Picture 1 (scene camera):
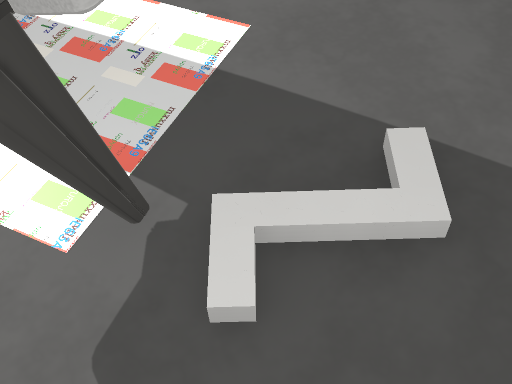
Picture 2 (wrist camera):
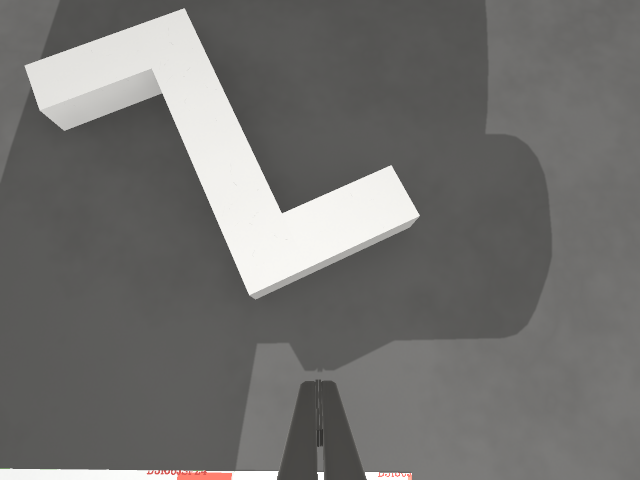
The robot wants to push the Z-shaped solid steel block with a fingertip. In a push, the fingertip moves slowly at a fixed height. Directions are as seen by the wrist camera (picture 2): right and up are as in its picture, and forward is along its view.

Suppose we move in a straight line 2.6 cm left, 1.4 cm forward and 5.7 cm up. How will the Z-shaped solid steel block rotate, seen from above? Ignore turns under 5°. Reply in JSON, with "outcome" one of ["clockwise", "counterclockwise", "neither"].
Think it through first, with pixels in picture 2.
The push goes from (318, 387) to (245, 212).
In picture 2, it goes mostly up.
The center of mass is at (218, 147).
The push's line passes through the center of mass.
Pushing up, through the center of mass, slides it with almost no turn.
Answer: {"outcome": "neither"}

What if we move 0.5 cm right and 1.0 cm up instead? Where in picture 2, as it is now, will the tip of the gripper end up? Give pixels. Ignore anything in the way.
(332, 357)

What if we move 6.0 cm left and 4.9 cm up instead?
(130, 234)
